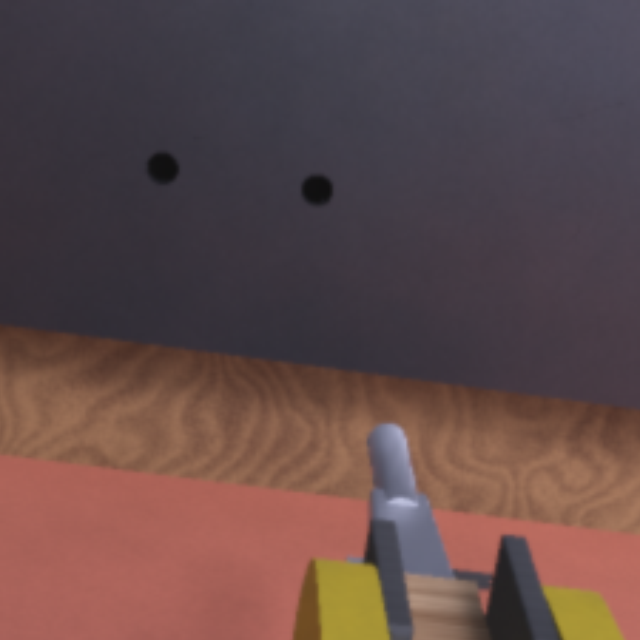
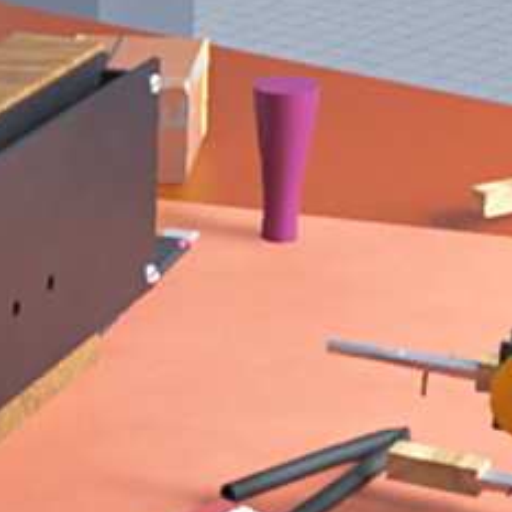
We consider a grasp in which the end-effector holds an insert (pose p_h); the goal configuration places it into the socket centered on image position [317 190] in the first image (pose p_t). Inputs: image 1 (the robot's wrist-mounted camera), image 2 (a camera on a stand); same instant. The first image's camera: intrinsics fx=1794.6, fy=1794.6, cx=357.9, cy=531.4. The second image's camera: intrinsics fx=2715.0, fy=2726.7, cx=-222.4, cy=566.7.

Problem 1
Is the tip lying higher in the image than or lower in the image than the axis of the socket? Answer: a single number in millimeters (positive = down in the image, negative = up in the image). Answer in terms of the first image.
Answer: 8
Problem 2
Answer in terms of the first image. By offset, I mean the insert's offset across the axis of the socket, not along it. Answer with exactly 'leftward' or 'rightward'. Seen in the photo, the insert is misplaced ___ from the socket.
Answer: rightward
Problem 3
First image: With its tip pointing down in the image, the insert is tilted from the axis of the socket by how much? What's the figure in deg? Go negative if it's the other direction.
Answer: -1
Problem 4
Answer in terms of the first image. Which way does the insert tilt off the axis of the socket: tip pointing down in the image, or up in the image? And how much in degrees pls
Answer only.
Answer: Up, 1°
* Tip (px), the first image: (386, 441)
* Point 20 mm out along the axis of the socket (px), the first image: (321, 228)
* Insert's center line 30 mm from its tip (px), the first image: (411, 582)
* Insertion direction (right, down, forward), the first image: [-0.04, -0.39, 0.92]
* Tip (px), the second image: (328, 345)
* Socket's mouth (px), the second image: (50, 283)
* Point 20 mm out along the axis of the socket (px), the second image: (126, 294)
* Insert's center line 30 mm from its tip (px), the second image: (453, 366)
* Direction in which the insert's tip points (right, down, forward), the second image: [-0.87, -0.20, 0.45]
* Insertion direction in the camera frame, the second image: [-0.87, -0.19, 0.46]
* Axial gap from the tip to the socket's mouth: 69 mm
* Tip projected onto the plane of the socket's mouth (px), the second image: (60, 303)
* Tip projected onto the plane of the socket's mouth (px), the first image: (354, 252)
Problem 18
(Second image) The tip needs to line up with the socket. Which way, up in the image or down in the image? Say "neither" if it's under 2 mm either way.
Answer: Up
